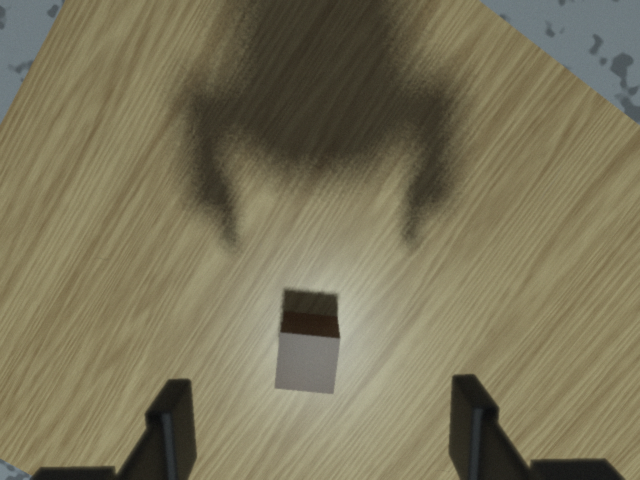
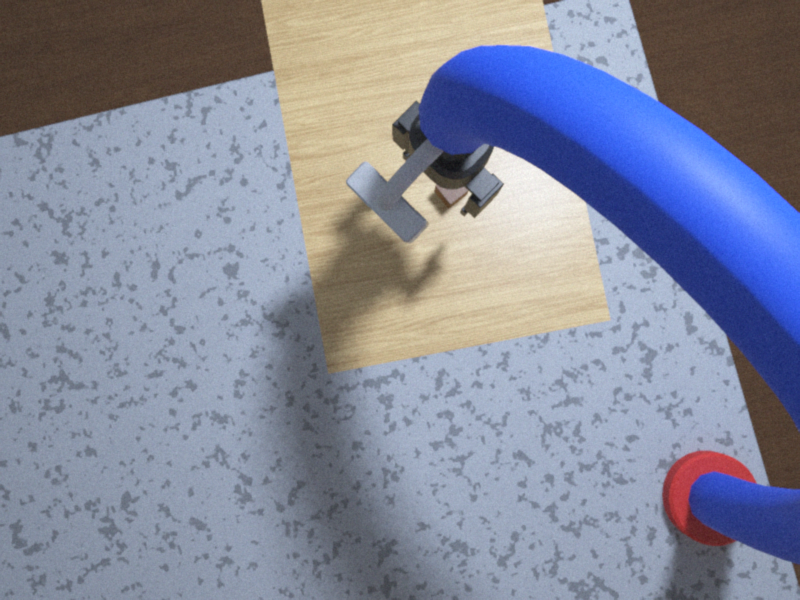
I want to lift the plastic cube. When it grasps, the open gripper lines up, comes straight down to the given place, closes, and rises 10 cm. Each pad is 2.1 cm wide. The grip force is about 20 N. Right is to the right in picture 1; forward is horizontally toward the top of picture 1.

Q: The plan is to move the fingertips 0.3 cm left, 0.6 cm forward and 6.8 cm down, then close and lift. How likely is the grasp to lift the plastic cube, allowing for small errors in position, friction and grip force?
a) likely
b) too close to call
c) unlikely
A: b

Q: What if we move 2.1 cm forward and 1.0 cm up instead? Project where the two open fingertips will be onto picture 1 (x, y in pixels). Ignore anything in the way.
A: [177, 360] and [468, 356]

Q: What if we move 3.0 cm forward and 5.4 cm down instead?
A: [231, 261] and [409, 258]

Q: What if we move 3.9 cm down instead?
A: [225, 351] and [414, 349]

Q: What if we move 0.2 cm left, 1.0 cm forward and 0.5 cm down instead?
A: [189, 372] and [436, 368]

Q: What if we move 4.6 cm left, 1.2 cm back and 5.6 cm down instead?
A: [122, 361] and [290, 359]
